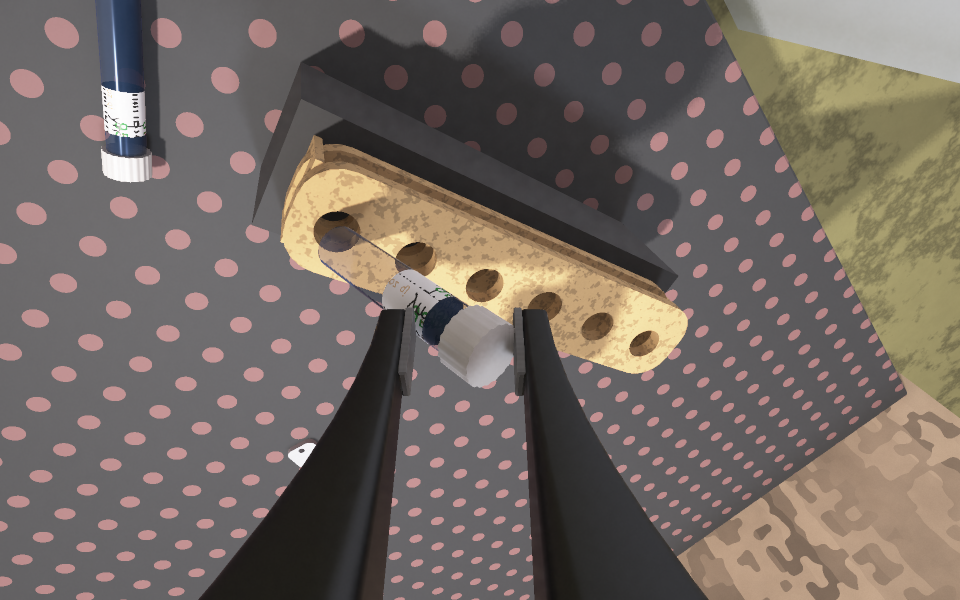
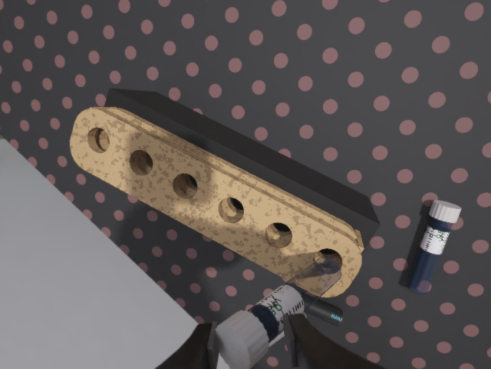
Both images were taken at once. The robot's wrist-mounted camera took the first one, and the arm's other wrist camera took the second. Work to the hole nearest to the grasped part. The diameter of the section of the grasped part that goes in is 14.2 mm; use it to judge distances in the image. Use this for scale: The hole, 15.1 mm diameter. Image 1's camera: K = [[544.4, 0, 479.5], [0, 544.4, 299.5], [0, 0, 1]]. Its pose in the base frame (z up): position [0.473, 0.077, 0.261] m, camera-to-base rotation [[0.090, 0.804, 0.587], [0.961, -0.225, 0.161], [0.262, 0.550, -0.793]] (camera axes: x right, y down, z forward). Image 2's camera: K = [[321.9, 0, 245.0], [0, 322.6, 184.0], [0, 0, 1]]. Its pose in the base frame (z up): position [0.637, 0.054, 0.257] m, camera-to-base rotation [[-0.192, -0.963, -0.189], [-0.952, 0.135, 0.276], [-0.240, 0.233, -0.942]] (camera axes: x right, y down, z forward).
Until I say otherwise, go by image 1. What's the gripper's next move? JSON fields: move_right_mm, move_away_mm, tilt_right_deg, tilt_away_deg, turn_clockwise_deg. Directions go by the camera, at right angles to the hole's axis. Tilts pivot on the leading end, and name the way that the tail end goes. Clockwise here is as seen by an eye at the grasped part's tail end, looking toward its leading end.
{"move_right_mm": 0.6, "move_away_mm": -0.5, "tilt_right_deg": -28, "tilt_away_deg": 0, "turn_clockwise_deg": 0}
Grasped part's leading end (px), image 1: [336, 246]
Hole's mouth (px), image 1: [337, 232]
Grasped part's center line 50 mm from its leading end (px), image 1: [437, 317]
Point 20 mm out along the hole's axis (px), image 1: [340, 262]
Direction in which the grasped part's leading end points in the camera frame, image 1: [-0.69, -0.43, 0.59]
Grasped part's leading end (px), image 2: [329, 268]
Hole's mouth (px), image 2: [327, 261]
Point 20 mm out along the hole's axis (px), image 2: [327, 280]
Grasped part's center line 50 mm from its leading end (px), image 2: [268, 318]
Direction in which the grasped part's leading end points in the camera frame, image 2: [0.67, -0.21, 0.71]
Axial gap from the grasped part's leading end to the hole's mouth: 9 mm
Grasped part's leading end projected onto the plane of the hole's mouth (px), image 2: [329, 260]
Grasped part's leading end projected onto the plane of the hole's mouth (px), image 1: [335, 233]
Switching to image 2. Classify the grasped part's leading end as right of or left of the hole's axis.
Right
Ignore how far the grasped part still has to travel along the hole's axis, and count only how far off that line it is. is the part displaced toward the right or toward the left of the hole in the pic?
toward the right
